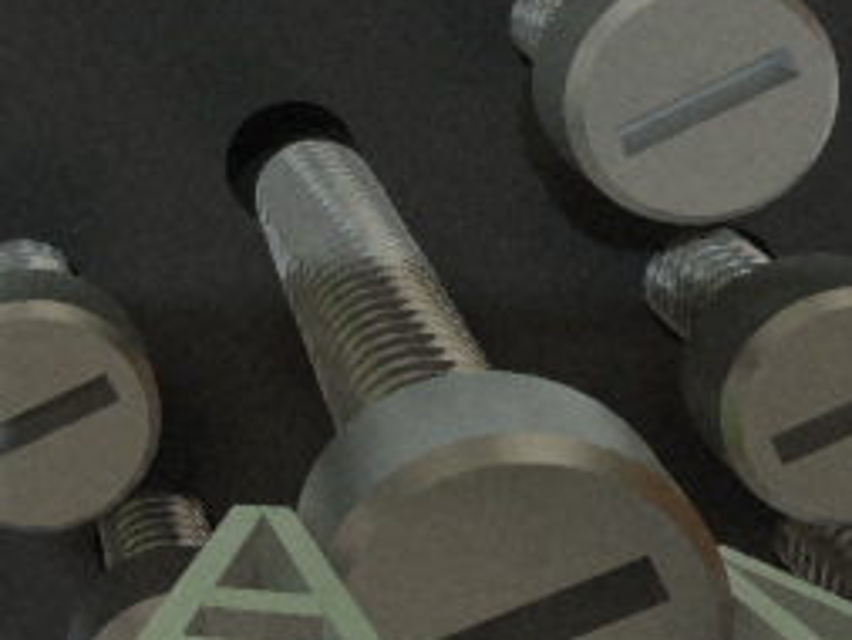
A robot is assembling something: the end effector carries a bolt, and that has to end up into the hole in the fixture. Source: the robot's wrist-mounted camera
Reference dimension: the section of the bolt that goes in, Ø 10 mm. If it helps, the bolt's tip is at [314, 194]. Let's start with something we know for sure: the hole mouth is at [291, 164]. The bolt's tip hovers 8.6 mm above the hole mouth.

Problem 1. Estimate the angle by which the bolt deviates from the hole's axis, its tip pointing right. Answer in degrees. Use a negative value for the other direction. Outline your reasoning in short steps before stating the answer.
Tip at [314, 194]
50 mm back along its center line: [455, 485]
If it were straight, that would be at [512, 491]
The difference has a component of 56.7 px left
At about 18.77 px/mm, that's 56.7 / 18.77 = 3.0 mm
Its rear end leans asin(3.0 / 50) = 3° that way, so its tip points right
Answer: 3
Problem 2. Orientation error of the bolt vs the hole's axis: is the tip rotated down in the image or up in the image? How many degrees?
0°
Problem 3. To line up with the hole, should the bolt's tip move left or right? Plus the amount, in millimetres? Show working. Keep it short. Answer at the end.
Tip at [314, 194], hole at [291, 164]
Gap along the axis ≈ 8.6 mm
Pushed straight in, it lands at [293, 162]
Its miss has a component of 1.0 px right
Scale that way ≈ 11.64 px/mm
Offset = 1.0 / 11.64 = 0.1 mm
Answer: Left, 0.1 mm
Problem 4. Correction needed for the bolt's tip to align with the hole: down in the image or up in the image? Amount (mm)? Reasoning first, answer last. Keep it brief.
Tip at [314, 194], hole at [291, 164]
Gap along the axis ≈ 8.6 mm
Pushed straight in, it lands at [293, 162]
Its miss has a component of 1.9 px up in the image
Scale that way ≈ 10.99 px/mm
Offset = 1.9 / 10.99 = 0.2 mm
Answer: Down, 0.2 mm
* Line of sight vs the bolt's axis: 20°
